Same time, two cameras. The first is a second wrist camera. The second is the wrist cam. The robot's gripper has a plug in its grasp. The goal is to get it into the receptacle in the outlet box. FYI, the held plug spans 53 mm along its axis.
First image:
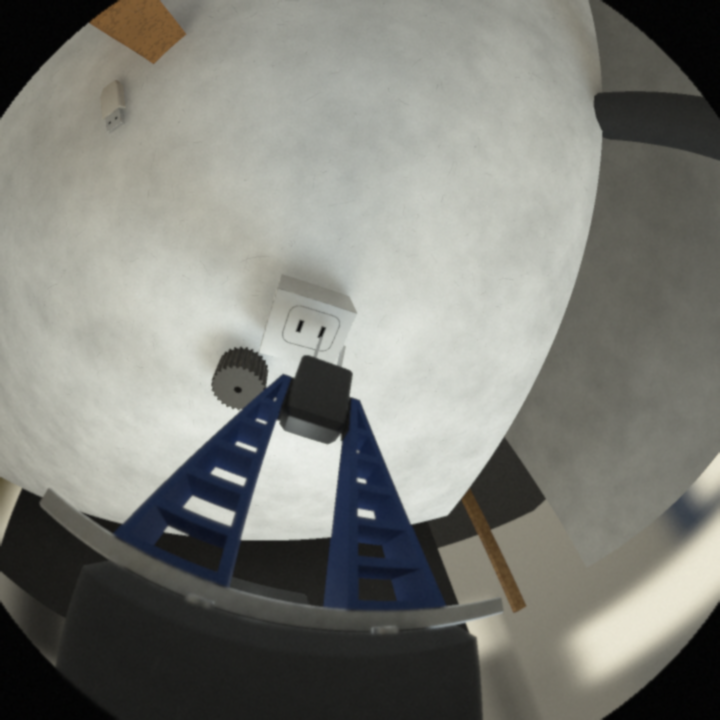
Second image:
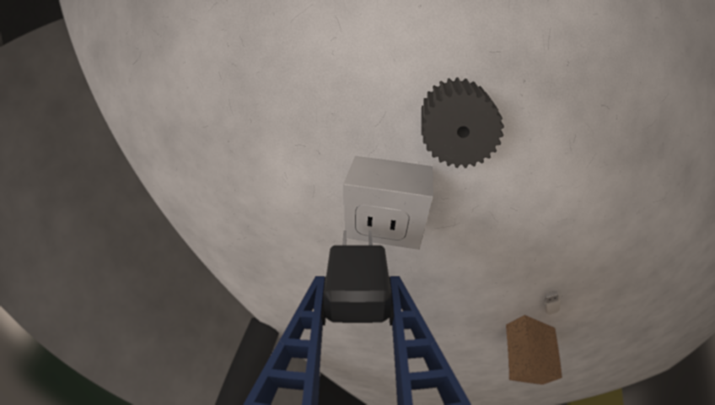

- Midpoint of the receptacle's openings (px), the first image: (310, 329)
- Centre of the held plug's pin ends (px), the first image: (331, 345)
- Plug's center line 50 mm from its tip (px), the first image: (310, 425)
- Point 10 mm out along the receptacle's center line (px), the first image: (311, 338)
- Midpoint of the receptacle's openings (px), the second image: (381, 223)
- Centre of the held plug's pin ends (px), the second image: (357, 235)
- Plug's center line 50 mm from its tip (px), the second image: (357, 307)
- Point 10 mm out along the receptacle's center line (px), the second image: (378, 236)
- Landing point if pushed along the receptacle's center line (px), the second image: (361, 220)
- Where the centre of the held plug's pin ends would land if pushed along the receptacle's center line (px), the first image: (329, 335)
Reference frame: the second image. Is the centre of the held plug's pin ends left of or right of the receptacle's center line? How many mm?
Left, 10.8 mm
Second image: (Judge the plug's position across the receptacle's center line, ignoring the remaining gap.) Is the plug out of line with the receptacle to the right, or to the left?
left
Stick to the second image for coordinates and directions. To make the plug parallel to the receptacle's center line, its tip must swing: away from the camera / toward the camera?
Toward
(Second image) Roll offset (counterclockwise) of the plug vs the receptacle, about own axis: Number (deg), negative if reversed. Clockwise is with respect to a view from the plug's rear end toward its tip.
2
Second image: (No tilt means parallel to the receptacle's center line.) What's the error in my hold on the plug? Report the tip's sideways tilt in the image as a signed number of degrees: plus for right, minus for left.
-9°
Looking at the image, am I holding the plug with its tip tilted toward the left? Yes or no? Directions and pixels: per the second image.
Yes
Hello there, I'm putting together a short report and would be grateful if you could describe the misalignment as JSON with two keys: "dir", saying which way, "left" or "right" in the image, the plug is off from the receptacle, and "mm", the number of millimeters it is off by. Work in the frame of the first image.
{"dir": "right", "mm": 9.5}
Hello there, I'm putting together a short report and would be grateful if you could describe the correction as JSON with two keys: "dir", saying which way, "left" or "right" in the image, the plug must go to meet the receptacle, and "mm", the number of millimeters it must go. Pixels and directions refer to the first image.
{"dir": "left", "mm": 9.5}
